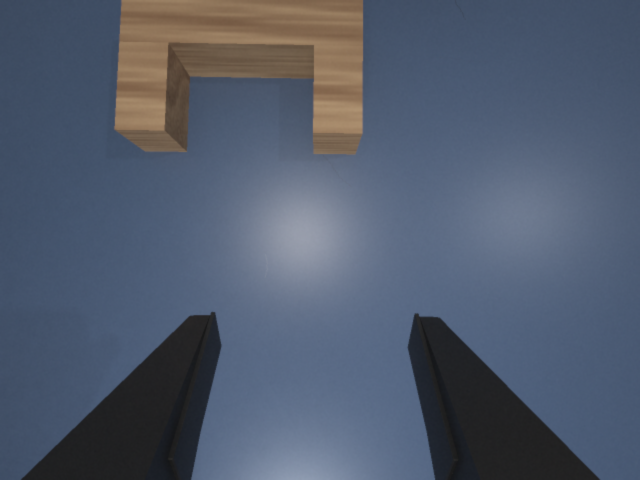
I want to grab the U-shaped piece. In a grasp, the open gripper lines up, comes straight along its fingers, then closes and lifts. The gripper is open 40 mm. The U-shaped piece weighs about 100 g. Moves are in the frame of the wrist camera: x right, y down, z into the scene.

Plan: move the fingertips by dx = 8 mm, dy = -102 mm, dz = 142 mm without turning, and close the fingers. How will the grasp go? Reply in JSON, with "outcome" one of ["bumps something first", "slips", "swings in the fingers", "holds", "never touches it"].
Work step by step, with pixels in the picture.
Open fingertips: (297, 89) and (369, 90)
Their height above the table: 7 mm
Way in: clear.
The fingers overlap it by 40 mm from their tips.
Width at the pads: 23 mm
Once gripped, the pads press on it head-on.
Weight: about 100 g
Center of mass: (247, 66)
The pads can hold that.
Answer: {"outcome": "holds"}
